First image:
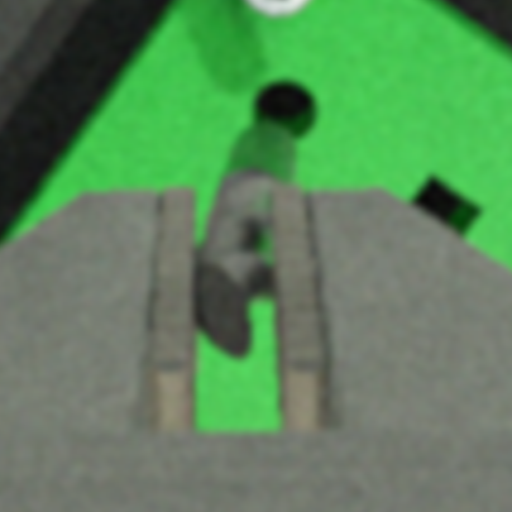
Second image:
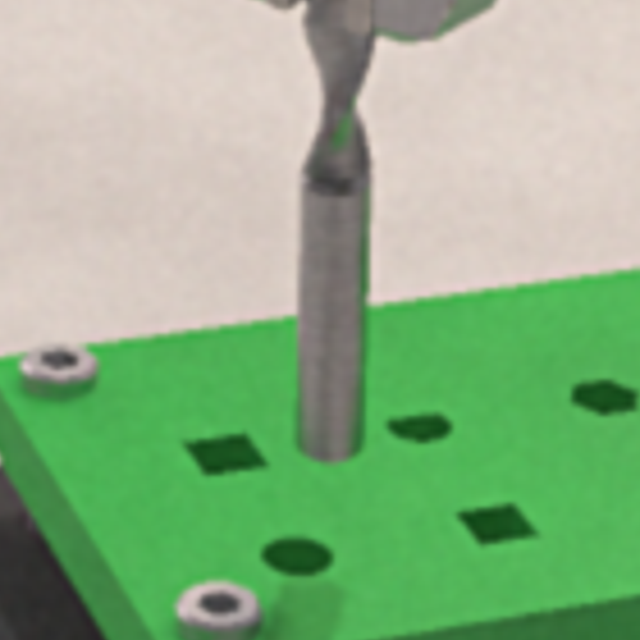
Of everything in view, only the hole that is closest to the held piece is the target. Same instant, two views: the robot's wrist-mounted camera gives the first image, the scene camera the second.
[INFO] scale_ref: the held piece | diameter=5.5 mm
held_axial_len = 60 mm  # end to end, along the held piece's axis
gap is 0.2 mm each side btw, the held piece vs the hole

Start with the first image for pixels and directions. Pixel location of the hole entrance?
(284, 111)
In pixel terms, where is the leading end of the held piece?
(264, 154)
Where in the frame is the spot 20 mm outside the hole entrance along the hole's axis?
(289, 177)
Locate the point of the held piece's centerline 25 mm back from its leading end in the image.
(252, 204)
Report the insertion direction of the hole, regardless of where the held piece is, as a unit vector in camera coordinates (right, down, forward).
[0.10, -0.20, 0.97]
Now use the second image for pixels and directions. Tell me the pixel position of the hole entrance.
(297, 556)
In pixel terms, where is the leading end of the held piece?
(329, 446)
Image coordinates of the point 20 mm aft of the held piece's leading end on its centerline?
(334, 244)
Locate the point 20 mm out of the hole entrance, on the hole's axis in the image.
(311, 342)
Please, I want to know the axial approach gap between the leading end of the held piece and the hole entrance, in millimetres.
11
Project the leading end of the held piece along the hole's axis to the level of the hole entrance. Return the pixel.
(321, 559)
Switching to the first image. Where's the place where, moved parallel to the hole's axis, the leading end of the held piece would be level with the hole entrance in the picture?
(263, 119)
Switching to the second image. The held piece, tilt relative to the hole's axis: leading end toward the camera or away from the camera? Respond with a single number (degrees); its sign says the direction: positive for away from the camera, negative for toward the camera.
8.4
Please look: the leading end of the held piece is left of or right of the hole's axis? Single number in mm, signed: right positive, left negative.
2
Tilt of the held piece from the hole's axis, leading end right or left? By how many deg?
2.2 degrees right
